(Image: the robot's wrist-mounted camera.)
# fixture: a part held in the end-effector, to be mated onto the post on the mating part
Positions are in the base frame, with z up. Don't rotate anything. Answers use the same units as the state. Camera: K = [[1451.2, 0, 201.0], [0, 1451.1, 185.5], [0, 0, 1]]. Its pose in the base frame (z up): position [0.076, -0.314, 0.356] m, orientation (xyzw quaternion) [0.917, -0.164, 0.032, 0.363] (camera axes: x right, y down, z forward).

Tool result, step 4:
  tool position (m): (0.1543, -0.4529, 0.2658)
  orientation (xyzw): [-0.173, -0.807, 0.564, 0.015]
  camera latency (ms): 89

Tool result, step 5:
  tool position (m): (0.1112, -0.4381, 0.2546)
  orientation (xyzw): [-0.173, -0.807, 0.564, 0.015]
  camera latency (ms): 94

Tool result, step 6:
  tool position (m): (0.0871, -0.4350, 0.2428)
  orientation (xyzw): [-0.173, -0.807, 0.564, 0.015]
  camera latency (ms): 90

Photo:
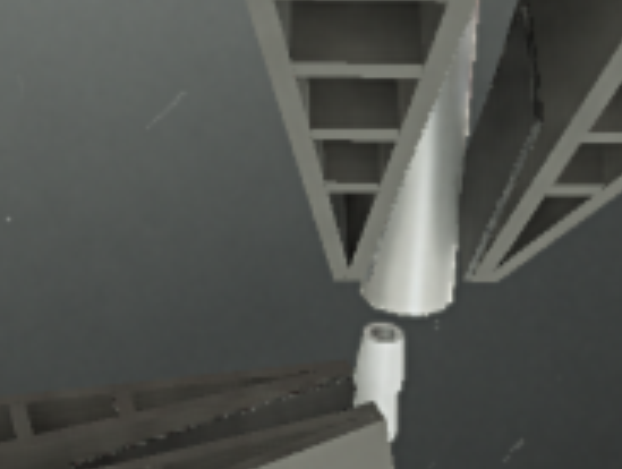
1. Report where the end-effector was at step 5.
(0.1112, -0.4381, 0.2546)
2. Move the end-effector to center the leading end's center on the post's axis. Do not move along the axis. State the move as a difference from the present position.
(-0.0019, 0.0006, -0.0006)
